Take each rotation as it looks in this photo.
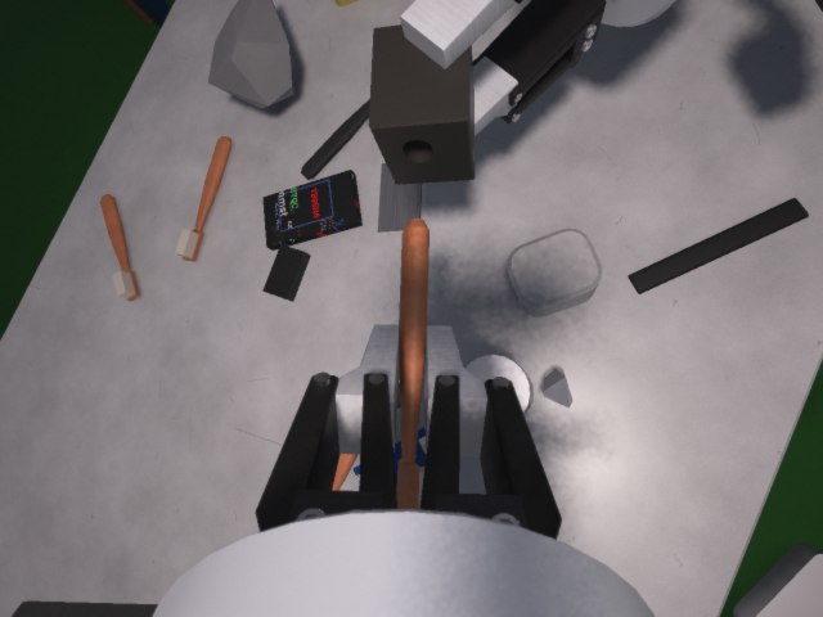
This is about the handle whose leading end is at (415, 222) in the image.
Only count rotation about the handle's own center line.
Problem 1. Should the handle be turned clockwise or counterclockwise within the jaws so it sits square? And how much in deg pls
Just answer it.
counterclockwise, 19°
